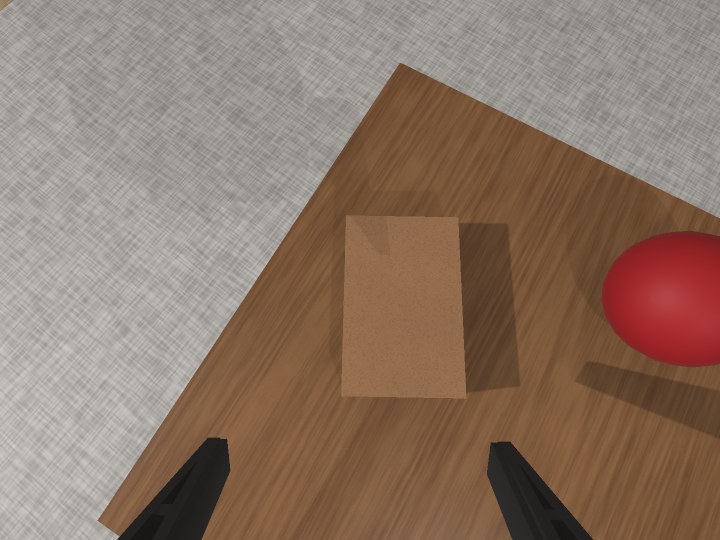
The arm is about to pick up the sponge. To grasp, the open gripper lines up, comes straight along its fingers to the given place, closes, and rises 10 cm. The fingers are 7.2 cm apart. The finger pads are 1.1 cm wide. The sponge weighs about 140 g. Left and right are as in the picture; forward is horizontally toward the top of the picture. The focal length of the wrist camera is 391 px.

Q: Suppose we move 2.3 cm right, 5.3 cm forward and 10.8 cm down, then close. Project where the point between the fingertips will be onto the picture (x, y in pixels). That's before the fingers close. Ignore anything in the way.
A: (399, 313)

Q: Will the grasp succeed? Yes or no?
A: Yes

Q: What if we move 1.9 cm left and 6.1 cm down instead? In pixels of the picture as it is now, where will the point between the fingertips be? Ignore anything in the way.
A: (314, 423)

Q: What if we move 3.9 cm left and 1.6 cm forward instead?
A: (223, 394)

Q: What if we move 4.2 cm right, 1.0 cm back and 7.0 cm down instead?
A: (453, 444)

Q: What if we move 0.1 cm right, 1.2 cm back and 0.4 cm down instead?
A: (360, 498)

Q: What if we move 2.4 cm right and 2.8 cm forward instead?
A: (438, 352)

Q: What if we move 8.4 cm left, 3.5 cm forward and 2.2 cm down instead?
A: (120, 335)

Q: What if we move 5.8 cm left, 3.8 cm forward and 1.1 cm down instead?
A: (180, 324)

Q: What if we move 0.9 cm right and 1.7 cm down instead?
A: (387, 444)
